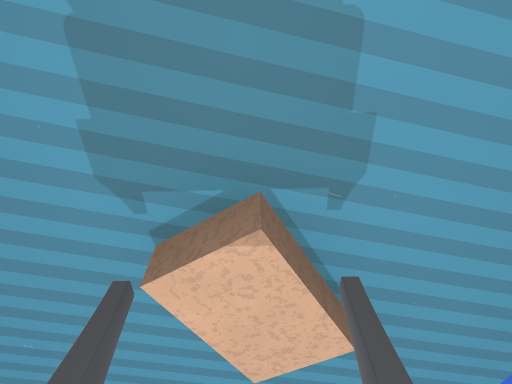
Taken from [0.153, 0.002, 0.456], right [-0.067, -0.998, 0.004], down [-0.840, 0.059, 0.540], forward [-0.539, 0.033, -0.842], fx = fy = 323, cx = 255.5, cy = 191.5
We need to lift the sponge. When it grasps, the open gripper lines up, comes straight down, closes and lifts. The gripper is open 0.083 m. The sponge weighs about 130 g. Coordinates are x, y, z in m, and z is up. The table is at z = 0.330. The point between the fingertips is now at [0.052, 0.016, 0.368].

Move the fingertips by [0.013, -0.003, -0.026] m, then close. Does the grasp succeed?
No
